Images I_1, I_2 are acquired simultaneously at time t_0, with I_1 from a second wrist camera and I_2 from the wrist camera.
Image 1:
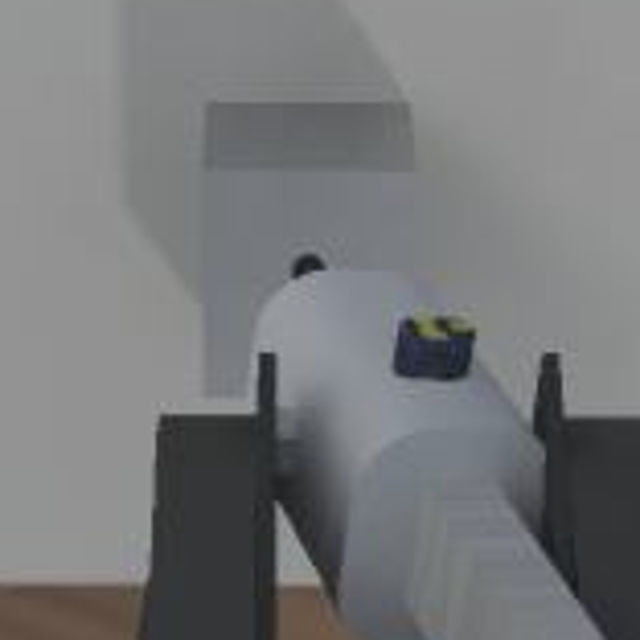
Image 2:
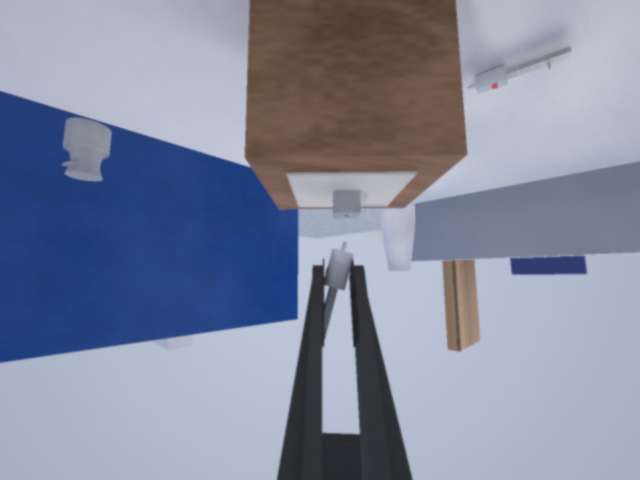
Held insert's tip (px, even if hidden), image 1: (316, 333)
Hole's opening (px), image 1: (308, 286)
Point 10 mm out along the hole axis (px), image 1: (309, 364)
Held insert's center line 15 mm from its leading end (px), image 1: (399, 463)
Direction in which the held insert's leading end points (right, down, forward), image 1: [-0.24, -0.36, 0.90]
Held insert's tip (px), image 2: (345, 241)
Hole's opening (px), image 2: (346, 215)
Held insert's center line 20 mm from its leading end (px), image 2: (335, 281)
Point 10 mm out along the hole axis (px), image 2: (346, 236)
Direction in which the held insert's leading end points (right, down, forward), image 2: [0.26, -0.96, 0.11]
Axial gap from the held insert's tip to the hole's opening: 12.5 mm
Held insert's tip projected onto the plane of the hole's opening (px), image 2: (345, 217)
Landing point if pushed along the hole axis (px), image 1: (314, 237)
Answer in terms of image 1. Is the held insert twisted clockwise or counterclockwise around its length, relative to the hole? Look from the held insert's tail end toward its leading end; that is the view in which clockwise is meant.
Clockwise
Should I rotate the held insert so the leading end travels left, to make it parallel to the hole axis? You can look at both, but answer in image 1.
No
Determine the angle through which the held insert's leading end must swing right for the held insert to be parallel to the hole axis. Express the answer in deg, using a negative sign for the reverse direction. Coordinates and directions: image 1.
15
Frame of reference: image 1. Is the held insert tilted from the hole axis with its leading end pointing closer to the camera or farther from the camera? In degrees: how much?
0 degrees
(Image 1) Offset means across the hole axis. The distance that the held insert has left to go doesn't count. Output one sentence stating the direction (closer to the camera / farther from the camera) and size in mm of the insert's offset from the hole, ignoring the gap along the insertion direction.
The insert is 3.1 mm closer to the camera.
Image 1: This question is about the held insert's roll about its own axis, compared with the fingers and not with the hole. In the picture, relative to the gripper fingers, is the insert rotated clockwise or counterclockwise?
It's rotated clockwise.
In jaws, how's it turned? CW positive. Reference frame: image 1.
+8°
